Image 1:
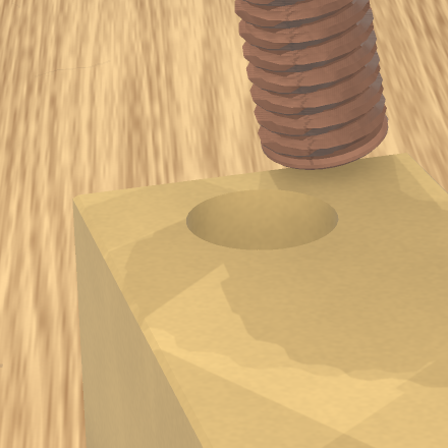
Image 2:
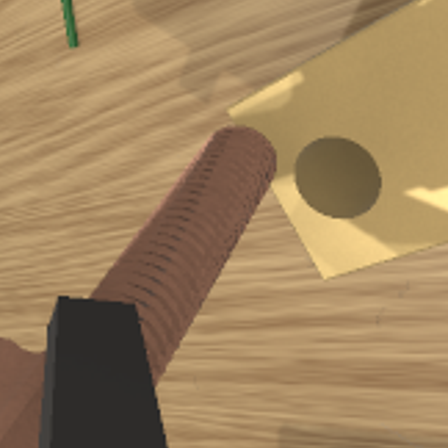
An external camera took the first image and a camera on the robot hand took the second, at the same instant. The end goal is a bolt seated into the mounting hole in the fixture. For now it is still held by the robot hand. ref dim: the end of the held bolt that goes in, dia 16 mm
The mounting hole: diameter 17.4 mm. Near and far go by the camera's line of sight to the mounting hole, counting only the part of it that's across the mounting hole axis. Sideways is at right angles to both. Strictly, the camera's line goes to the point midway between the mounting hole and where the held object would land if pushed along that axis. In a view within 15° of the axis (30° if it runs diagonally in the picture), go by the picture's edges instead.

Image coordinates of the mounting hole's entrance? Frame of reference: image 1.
[261, 218]

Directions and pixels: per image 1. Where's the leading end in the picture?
[324, 138]

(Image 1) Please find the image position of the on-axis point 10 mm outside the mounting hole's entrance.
[260, 138]

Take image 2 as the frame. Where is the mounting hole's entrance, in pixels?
[336, 178]

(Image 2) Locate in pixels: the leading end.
[240, 158]

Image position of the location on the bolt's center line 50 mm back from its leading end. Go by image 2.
[151, 293]

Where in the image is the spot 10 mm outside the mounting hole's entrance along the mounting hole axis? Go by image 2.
[315, 196]

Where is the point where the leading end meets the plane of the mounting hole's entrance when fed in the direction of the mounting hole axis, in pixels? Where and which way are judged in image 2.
[247, 153]

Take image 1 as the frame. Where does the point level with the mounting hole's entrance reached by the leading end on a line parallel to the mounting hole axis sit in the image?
[324, 159]

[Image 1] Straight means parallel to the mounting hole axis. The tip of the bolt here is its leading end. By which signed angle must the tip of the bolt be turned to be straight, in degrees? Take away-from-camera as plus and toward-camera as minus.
-9°

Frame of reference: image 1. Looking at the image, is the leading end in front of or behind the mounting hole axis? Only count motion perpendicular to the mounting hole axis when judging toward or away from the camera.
Behind

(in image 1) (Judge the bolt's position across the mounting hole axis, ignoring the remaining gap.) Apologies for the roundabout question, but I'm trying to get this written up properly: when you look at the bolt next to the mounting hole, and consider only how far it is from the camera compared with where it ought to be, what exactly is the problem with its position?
It's too far from the camera

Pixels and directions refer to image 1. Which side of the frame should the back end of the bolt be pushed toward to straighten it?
Right

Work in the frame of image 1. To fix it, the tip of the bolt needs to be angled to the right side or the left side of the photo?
It needs to be angled to the left side.
